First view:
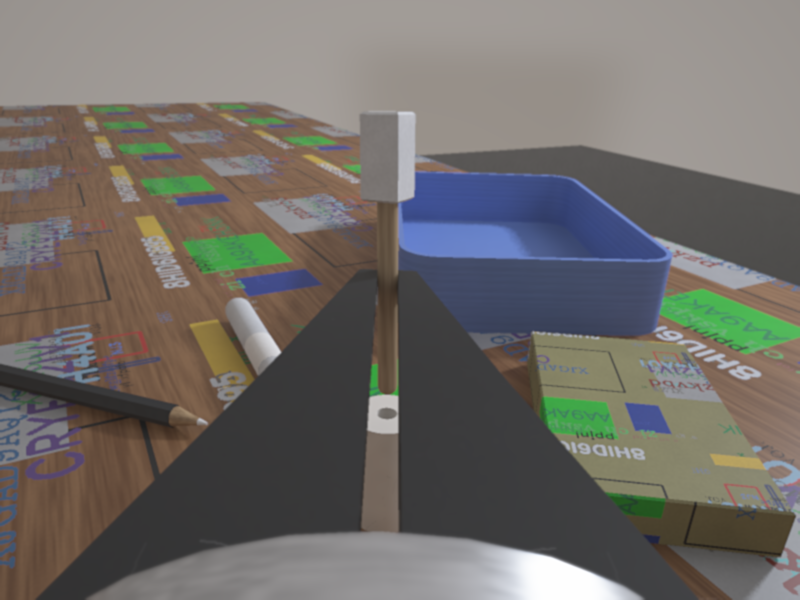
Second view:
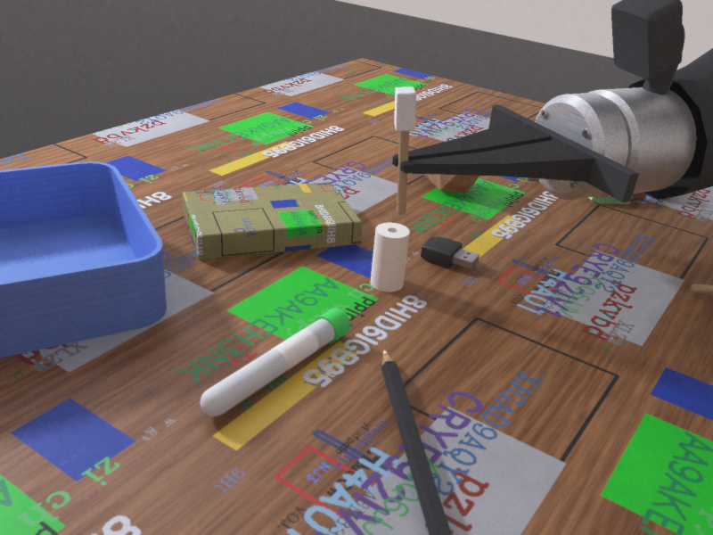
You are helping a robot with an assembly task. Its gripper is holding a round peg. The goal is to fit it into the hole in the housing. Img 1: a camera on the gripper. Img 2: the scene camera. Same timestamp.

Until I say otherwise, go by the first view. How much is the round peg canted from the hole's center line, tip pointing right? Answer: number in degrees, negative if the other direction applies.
1
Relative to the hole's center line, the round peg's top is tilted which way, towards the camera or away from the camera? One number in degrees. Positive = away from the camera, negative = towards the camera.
6
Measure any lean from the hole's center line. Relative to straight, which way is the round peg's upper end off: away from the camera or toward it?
Its upper end is off away from the camera.
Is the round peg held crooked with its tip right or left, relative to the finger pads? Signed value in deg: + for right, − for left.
2
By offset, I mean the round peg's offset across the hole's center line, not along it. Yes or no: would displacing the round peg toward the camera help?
No
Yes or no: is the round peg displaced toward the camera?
Yes
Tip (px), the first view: (387, 393)
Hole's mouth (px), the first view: (386, 413)
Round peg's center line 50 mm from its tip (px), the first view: (387, 188)
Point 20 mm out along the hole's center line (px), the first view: (388, 344)
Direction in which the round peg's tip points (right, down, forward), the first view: [-0.01, 0.95, 0.31]
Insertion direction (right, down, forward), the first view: [-0.03, 0.92, 0.40]
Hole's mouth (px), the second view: (392, 230)
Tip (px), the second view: (401, 214)
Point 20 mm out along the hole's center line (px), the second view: (396, 194)
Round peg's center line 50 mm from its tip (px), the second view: (404, 122)
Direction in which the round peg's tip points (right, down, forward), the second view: [0.00, 0.84, 0.55]
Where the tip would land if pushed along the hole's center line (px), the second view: (399, 229)
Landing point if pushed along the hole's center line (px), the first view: (386, 422)
